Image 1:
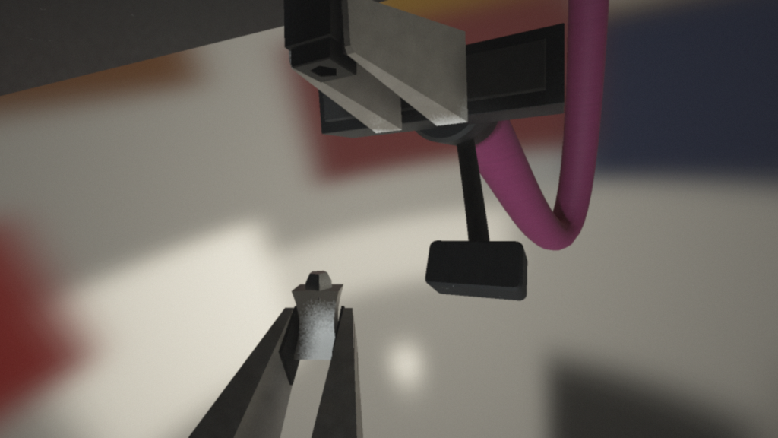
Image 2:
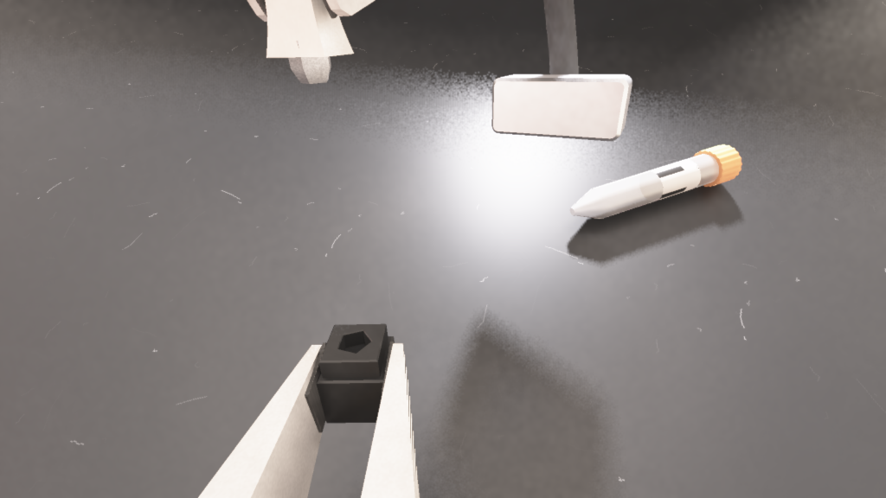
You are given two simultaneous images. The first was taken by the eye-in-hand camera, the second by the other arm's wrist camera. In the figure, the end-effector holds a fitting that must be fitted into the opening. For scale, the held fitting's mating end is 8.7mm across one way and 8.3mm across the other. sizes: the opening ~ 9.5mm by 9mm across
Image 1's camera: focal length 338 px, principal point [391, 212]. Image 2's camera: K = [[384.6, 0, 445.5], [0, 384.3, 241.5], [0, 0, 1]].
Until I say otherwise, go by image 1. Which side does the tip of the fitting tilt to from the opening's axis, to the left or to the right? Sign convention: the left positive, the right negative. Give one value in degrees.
0
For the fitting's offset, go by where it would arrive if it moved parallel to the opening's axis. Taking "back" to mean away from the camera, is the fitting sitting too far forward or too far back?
too far forward
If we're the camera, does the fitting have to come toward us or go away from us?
away from us
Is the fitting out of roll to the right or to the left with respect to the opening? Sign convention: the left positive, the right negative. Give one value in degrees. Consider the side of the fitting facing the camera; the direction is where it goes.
-24
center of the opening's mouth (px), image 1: [324, 71]
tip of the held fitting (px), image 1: [318, 272]
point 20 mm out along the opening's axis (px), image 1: [325, 128]
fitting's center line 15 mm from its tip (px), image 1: [319, 315]
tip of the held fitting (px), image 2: [315, 82]
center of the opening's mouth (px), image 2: [354, 341]
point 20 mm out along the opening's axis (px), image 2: [343, 284]
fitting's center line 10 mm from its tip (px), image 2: [305, 30]
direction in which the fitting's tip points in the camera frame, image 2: [0.04, 0.87, 0.48]
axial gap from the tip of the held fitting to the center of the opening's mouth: 69.9 mm
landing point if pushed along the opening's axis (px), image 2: [359, 329]
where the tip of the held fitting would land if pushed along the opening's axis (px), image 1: [315, 66]
